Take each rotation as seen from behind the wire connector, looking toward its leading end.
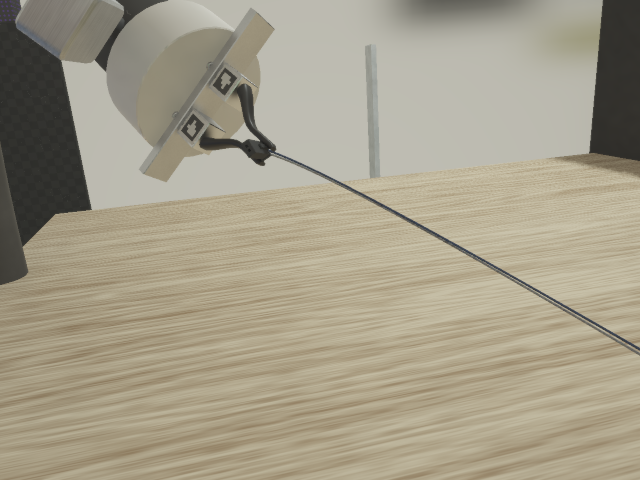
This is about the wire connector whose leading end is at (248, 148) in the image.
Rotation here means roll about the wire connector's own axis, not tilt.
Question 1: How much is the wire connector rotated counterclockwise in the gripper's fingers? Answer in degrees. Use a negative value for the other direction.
19
